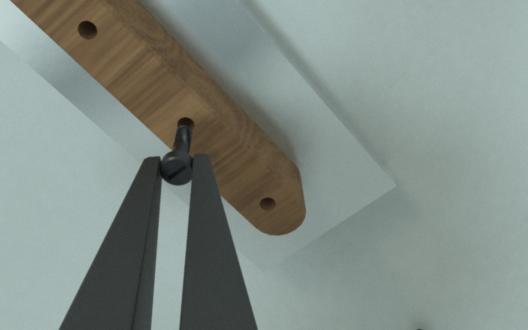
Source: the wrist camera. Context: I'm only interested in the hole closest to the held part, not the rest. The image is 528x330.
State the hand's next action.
It's lined up and straight, so guide it straight in.

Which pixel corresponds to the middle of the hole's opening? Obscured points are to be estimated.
(185, 125)

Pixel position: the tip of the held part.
(184, 132)

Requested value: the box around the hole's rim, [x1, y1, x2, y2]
[177, 117, 194, 132]

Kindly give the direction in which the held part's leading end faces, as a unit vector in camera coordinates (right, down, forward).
[-0.02, -0.53, 0.85]

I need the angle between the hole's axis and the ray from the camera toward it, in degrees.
28.1°

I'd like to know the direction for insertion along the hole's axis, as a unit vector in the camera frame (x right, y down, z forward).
[-0.03, -0.52, 0.85]

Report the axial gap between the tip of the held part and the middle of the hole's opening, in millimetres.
3.7 mm

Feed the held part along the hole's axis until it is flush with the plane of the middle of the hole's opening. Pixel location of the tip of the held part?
(185, 125)

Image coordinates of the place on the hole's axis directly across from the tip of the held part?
(184, 132)

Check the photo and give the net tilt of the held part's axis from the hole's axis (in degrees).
0.4°
